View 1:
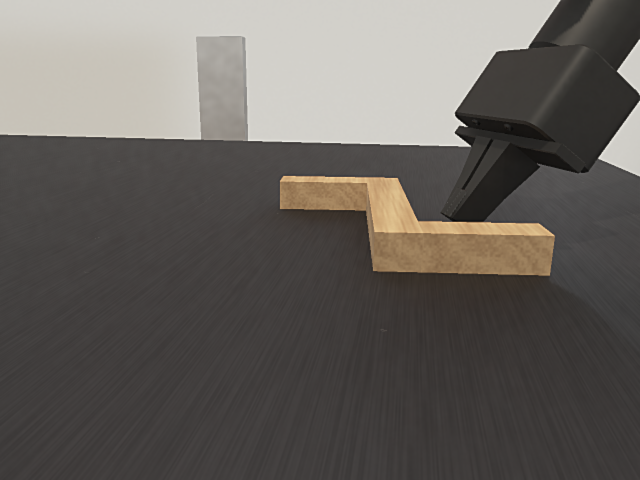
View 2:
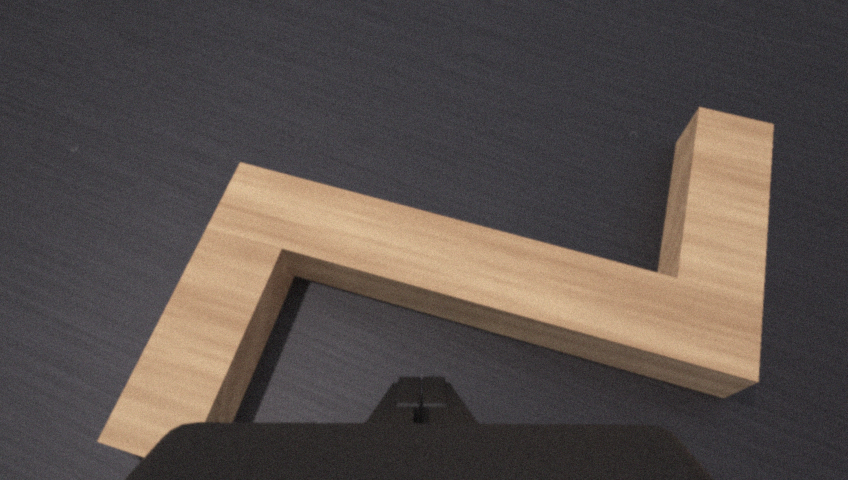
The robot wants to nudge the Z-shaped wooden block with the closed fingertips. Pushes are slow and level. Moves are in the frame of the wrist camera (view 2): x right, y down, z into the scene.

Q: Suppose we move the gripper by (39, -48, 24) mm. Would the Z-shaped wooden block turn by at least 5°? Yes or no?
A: Yes
